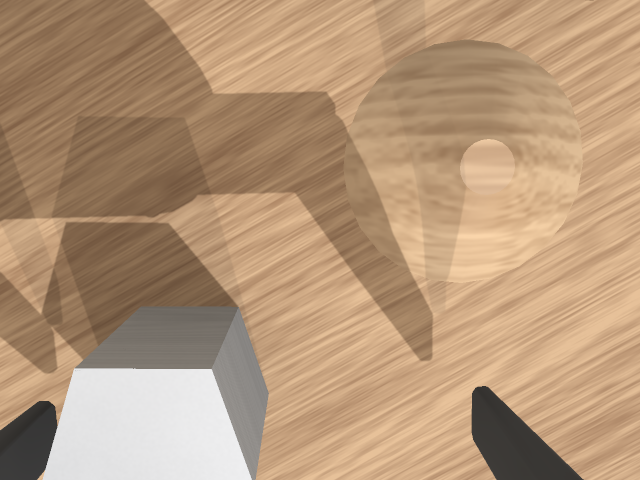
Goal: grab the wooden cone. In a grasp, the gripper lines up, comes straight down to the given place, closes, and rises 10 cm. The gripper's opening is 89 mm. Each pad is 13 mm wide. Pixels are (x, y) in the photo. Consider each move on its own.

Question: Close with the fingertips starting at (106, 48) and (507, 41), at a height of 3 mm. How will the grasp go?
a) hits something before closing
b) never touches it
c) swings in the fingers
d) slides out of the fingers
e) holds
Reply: a

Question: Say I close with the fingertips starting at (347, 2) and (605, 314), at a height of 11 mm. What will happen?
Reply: It slips out of the fingers as they lift.

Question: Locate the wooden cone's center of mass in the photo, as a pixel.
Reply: (470, 165)
